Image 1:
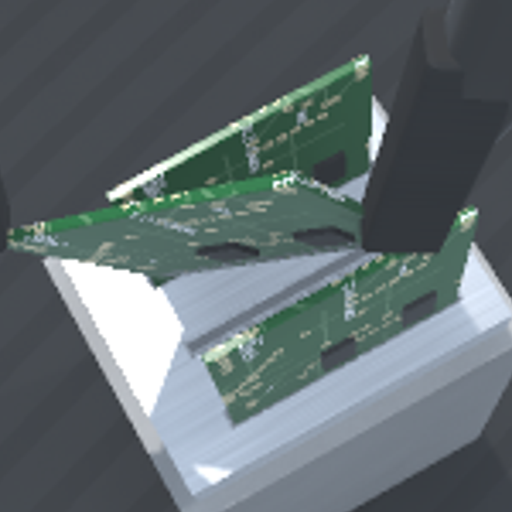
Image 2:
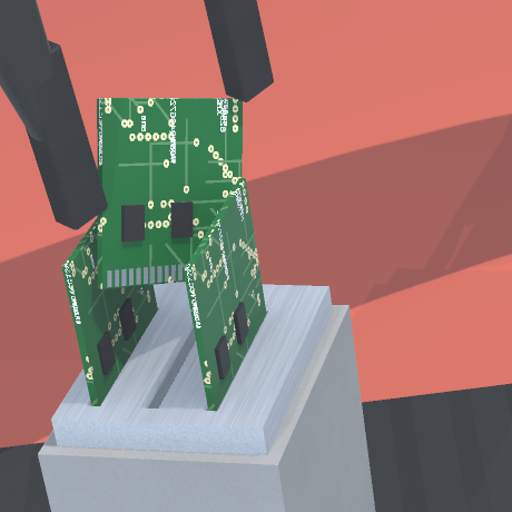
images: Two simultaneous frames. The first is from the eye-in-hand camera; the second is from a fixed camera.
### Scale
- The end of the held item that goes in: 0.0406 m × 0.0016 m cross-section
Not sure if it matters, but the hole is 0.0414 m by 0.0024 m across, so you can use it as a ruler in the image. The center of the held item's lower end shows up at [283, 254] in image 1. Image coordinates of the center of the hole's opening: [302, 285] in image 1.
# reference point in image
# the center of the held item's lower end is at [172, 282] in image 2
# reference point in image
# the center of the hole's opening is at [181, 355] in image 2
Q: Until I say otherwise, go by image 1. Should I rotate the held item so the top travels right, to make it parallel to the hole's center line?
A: yes

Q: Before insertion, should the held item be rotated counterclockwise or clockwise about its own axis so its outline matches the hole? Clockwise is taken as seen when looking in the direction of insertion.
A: counterclockwise

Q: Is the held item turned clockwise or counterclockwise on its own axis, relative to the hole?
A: clockwise

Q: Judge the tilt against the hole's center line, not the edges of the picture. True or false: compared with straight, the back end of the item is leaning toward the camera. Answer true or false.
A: true

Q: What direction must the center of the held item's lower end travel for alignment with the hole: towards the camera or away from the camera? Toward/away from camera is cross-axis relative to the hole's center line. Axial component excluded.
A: away

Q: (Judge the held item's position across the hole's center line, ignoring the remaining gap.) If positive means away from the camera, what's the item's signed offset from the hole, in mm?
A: -0.9 mm

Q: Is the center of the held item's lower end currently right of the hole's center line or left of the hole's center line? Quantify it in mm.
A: left, 2.1 mm
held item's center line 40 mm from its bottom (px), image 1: [133, 210]
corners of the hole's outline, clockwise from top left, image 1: [185, 343], [408, 219], [416, 231], [192, 355]
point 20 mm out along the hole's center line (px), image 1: [295, 240]
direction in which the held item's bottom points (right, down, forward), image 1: [0.51, -0.08, 0.86]
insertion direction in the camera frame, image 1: [0.15, 0.12, 0.98]
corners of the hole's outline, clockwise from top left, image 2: [203, 306], [213, 307], [157, 407], [147, 407]
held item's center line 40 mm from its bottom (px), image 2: [172, 100]
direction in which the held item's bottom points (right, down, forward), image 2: [-0.03, 0.99, 0.13]
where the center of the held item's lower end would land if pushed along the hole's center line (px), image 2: [184, 349]
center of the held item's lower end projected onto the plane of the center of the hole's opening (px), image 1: [290, 293]

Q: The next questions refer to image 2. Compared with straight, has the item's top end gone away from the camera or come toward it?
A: Away
